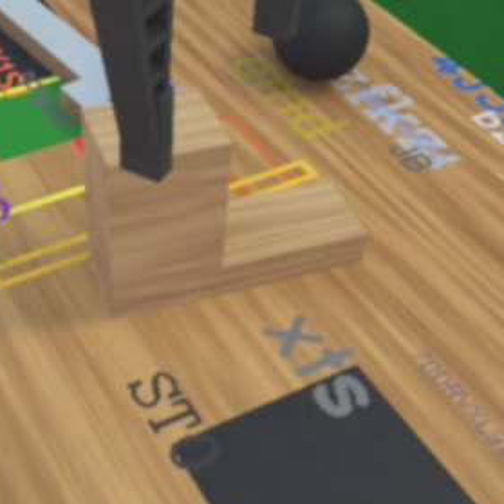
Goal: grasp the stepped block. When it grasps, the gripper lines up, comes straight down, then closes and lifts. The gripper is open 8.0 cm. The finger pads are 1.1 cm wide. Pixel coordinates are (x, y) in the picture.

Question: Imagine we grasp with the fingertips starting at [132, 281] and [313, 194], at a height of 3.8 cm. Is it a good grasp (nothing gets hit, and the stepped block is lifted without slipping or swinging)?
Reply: No
